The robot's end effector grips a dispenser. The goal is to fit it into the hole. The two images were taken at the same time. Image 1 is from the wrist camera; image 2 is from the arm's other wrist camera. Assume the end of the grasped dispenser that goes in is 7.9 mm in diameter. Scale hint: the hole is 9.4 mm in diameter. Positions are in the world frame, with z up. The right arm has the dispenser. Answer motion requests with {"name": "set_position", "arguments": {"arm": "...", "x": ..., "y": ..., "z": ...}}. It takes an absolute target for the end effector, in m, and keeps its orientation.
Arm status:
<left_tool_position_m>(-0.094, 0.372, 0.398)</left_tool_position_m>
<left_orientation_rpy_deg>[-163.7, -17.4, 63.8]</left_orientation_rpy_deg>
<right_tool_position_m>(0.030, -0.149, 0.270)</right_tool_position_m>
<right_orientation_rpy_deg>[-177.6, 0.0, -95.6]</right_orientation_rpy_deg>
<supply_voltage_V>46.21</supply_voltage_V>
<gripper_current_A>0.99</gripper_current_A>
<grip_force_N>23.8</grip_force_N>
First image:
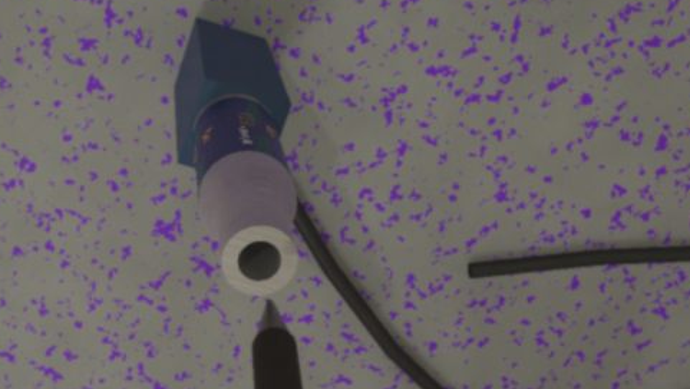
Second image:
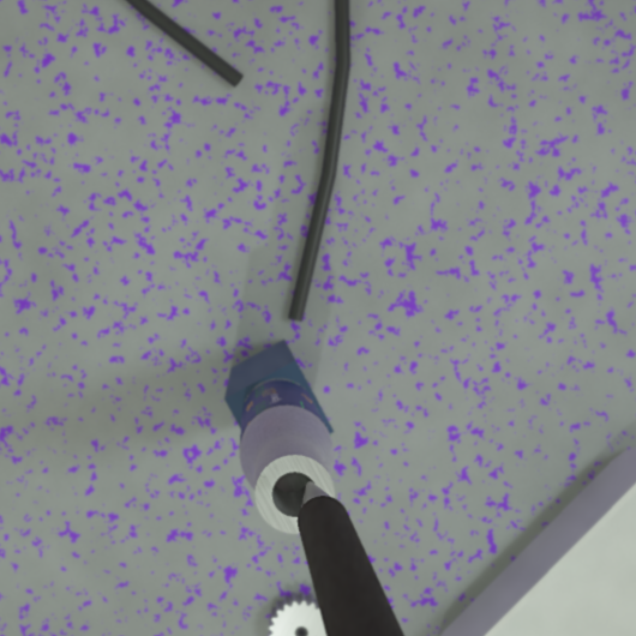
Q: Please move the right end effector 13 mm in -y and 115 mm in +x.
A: {"name": "set_position", "arguments": {"arm": "right", "x": 0.145, "y": -0.162, "z": 0.270}}
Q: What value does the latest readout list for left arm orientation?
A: [-163.7, -17.4, 63.8]
